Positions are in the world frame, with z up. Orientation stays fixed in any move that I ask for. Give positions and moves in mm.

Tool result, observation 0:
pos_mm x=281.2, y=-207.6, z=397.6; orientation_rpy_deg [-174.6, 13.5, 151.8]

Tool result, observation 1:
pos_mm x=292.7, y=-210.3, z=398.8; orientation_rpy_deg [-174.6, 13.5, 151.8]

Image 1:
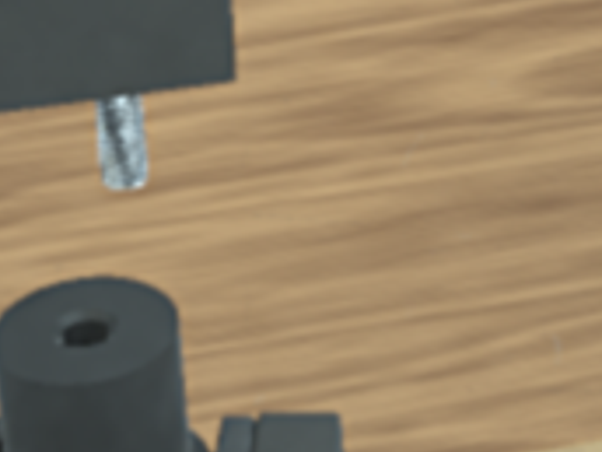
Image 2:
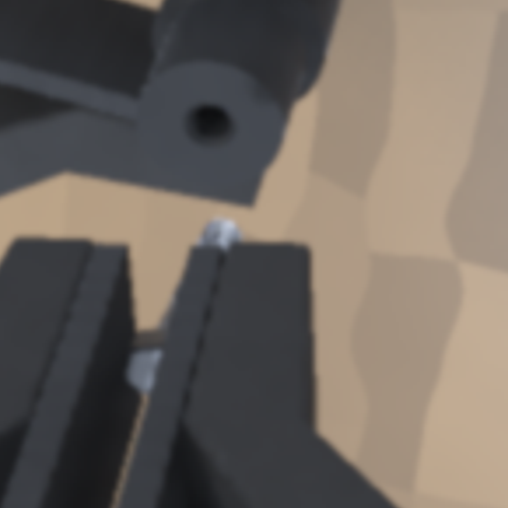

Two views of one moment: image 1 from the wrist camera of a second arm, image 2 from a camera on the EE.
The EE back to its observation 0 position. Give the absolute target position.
x=281.2, y=-207.6, z=397.6

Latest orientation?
[-174.6, 13.5, 151.8]
